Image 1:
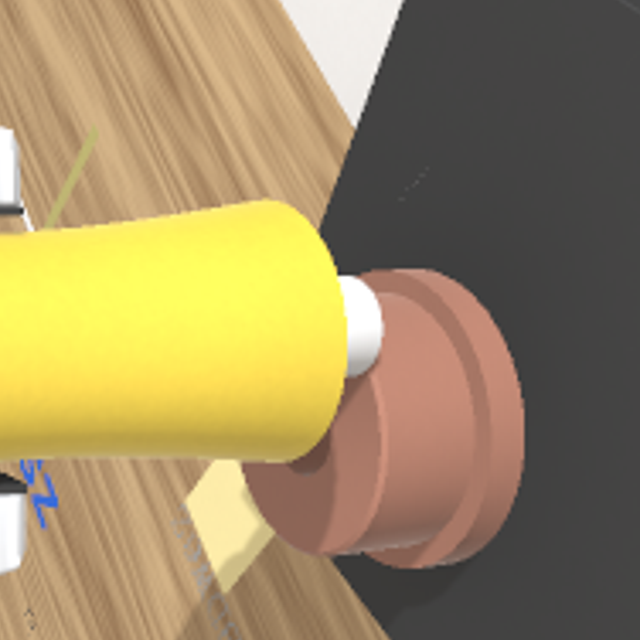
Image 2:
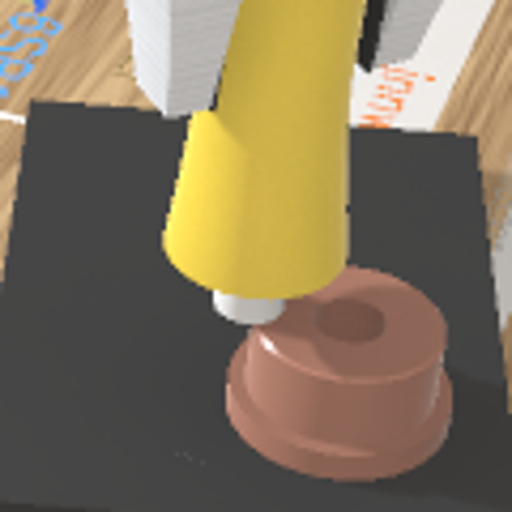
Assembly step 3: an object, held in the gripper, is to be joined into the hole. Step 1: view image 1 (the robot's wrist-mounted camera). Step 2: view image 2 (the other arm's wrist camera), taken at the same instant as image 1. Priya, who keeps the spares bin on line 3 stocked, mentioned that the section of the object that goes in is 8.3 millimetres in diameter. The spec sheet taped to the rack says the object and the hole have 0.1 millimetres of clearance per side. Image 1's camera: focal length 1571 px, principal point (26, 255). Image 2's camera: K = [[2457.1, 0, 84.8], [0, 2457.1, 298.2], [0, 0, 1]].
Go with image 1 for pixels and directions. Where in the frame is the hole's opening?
(301, 426)
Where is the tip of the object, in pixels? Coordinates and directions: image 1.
(352, 325)
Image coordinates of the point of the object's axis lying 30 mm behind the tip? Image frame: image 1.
(22, 345)
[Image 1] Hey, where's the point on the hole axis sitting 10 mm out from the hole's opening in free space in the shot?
(203, 435)
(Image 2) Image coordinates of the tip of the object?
(248, 303)
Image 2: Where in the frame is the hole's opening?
(349, 320)
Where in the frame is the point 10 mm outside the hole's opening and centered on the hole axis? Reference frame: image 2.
(360, 249)
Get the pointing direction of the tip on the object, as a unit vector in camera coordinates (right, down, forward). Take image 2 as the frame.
[-0.06, 0.80, 0.59]
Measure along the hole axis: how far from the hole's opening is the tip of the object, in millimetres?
0 mm
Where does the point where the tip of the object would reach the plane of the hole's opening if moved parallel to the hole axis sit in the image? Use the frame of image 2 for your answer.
(248, 305)
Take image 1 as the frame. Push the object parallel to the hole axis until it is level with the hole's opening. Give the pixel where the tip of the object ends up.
(353, 325)
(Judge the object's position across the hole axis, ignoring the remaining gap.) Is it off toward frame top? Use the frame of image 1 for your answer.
Yes
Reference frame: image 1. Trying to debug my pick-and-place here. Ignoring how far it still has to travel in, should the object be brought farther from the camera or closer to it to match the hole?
Farther
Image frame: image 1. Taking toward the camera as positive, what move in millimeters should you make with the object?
-9 mm
